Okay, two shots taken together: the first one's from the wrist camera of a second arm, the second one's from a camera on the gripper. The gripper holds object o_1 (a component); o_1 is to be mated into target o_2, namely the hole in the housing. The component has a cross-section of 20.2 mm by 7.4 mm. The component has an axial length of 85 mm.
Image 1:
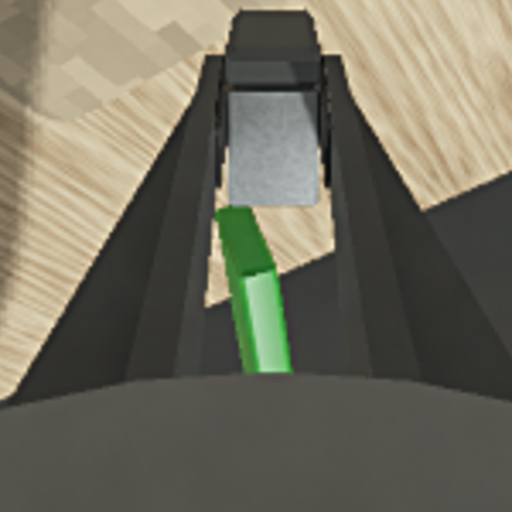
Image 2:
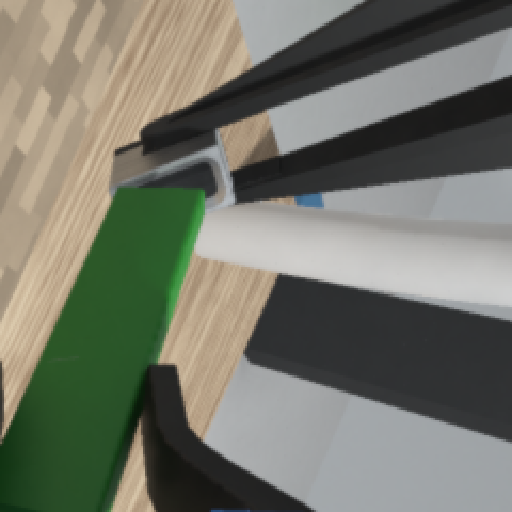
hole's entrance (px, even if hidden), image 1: (273, 171)
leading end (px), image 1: (243, 234)
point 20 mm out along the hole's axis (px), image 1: (273, 267)
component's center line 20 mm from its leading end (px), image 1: (255, 306)
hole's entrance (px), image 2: (171, 196)
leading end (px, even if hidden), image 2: (161, 199)
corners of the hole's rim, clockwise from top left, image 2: (122, 195), (209, 161), (220, 197), (135, 227)
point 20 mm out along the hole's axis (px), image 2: (171, 233)
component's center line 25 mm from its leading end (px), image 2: (133, 271)
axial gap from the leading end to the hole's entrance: 13.2 mm
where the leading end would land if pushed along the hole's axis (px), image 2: (161, 176)
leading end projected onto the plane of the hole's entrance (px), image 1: (242, 170)
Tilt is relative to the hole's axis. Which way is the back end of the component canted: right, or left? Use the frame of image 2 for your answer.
It's canted left.
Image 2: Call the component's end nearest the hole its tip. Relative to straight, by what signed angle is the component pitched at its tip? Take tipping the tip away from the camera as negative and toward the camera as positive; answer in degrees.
+11°
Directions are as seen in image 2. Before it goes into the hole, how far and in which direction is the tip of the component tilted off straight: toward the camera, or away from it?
11° toward the camera
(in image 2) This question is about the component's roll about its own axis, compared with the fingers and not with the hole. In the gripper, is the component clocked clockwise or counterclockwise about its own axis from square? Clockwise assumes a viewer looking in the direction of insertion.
counterclockwise
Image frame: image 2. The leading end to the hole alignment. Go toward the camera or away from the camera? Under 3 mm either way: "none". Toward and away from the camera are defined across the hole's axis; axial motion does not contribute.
away
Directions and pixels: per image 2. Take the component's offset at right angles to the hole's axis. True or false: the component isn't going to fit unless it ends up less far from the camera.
False
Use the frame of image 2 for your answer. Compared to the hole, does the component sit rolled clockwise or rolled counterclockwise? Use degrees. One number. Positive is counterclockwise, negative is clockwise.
-16
